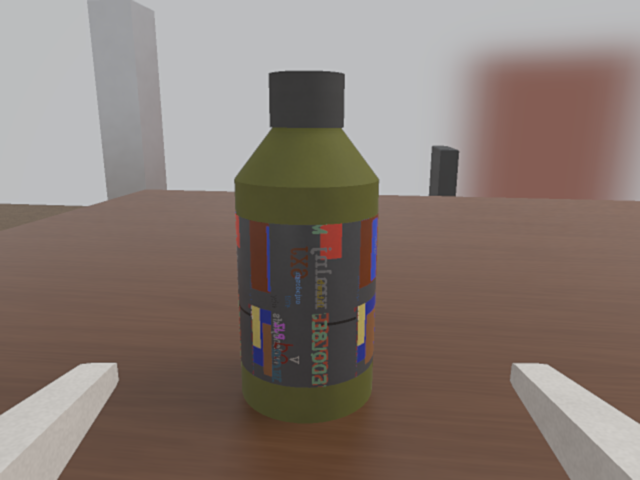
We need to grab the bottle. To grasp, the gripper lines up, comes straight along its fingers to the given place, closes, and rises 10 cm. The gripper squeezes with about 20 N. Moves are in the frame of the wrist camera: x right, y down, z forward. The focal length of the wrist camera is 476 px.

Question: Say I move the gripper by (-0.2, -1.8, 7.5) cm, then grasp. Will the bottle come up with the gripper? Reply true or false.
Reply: true

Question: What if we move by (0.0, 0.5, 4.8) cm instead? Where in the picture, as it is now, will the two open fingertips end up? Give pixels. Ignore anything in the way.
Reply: (178, 347) and (454, 348)

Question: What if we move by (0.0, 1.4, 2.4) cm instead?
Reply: (153, 397) and (477, 397)

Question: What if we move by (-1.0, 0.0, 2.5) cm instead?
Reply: (119, 347) and (442, 348)

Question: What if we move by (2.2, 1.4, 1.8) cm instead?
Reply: (227, 403) and (565, 403)

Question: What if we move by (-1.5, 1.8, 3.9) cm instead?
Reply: (122, 393) and (415, 393)

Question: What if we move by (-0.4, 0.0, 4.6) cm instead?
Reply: (165, 332) and (443, 333)
